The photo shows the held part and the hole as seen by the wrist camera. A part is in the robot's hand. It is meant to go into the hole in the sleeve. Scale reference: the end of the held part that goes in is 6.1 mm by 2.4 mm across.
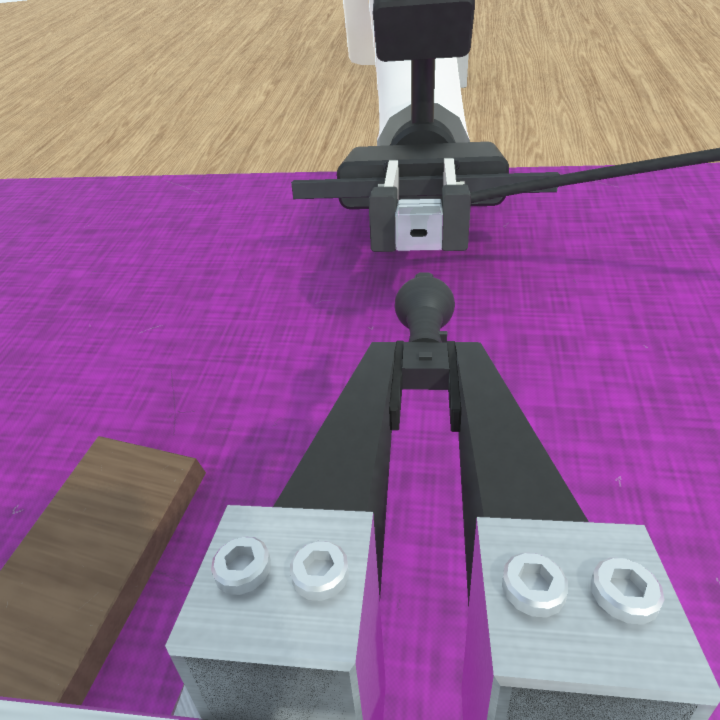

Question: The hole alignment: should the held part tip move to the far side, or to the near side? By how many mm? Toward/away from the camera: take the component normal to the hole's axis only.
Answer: Near side, 2.2 mm
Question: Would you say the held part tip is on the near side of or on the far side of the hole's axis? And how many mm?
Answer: Far side, 2.2 mm
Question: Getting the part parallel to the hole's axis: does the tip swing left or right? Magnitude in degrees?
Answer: Right, 1°
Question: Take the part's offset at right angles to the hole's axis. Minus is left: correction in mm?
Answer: -2.4 mm
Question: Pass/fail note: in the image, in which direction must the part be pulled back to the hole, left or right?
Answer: Left
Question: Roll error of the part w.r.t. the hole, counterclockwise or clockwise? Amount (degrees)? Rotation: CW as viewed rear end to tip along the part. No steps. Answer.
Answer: 0°
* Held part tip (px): (424, 274)
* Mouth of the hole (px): (418, 232)
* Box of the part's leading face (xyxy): [417, 272, 430, 277]
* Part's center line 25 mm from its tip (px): (424, 308)
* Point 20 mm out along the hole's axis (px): (417, 250)
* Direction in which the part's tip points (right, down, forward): [0.11, -0.53, 0.84]
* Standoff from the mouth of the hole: 37.2 mm
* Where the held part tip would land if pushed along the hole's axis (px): (424, 238)
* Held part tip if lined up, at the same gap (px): (416, 268)
